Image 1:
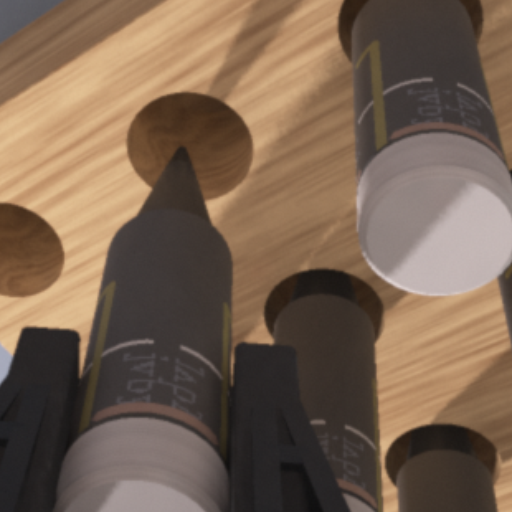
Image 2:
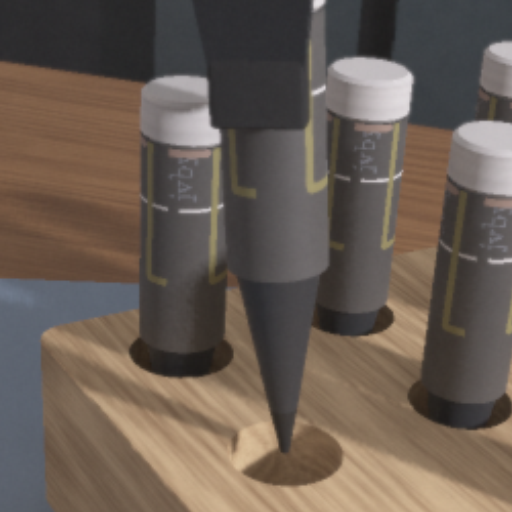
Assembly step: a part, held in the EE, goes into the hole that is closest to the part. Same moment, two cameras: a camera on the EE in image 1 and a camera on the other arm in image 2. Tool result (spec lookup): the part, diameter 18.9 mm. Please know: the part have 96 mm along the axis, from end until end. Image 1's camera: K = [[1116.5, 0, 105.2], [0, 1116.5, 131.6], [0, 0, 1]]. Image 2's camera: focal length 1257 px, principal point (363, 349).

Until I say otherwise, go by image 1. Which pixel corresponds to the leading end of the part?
(181, 150)
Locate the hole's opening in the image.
(189, 148)
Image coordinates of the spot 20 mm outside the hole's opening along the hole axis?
(176, 209)
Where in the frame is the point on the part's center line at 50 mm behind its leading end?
(165, 301)
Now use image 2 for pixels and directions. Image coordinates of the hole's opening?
(285, 452)
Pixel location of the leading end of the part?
(284, 451)
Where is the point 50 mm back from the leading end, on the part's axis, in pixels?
(276, 211)
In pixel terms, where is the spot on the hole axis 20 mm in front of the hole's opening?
(291, 366)
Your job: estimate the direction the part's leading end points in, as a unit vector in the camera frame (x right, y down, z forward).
[0.01, 0.91, 0.42]
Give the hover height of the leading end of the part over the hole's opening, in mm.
1.1 mm
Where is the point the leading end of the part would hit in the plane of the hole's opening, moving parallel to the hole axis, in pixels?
(284, 455)
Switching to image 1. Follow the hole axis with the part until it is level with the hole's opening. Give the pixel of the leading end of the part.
(182, 147)
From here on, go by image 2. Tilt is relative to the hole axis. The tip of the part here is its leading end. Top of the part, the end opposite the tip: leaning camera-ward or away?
Away
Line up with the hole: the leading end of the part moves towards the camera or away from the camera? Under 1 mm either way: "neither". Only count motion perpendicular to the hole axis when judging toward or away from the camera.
away
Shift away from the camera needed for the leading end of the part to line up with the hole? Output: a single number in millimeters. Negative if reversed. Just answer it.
+1.2
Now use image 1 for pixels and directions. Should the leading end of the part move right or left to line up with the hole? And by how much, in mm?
right, 1.2 mm
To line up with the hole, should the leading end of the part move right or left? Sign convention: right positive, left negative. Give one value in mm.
+1.2
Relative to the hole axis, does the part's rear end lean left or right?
right
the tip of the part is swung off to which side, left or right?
left
